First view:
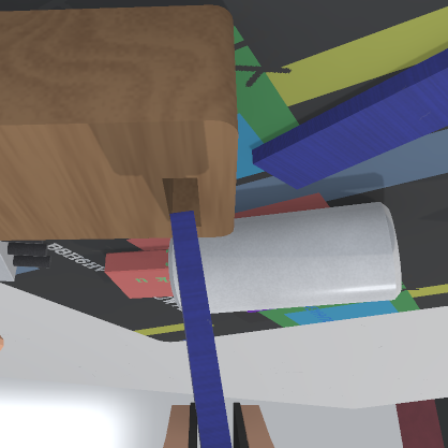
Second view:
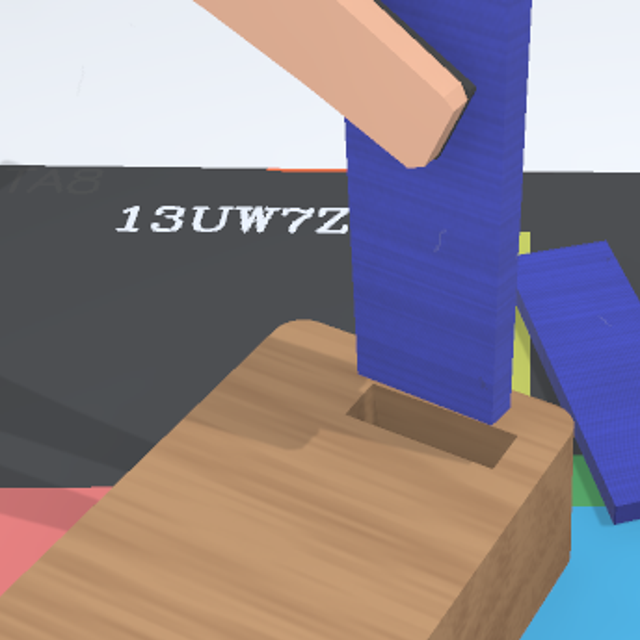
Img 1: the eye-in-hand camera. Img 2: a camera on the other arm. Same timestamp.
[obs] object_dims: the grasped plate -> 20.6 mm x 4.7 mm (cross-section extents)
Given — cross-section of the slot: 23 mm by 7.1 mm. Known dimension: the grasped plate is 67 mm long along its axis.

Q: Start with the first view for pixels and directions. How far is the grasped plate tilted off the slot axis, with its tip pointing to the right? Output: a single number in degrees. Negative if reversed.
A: -9
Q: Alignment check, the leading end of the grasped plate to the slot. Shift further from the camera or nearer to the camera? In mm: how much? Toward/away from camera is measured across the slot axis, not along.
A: 1.0 mm nearer
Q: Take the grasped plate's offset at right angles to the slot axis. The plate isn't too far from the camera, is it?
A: Yes, it is.
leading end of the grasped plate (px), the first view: [183, 233]
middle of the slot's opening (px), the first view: [183, 204]
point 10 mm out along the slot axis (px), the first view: [182, 246]
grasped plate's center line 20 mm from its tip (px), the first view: [196, 325]
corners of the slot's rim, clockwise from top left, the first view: [161, 178], [197, 177], [201, 226], [171, 227]
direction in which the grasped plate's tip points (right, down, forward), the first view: [-0.15, -0.86, 0.49]
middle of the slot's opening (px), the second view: [431, 425]
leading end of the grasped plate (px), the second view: [433, 392]
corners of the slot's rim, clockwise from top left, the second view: [372, 383], [518, 435], [493, 469], [344, 414]
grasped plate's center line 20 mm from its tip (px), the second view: [433, 254]
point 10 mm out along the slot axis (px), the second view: [425, 369]
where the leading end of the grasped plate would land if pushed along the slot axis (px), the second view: [437, 427]
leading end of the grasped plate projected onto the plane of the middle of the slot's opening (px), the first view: [183, 206]
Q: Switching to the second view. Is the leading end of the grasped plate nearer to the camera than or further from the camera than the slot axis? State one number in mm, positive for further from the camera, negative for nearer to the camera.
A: -0.6
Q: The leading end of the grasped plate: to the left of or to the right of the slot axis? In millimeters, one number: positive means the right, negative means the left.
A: +0.8
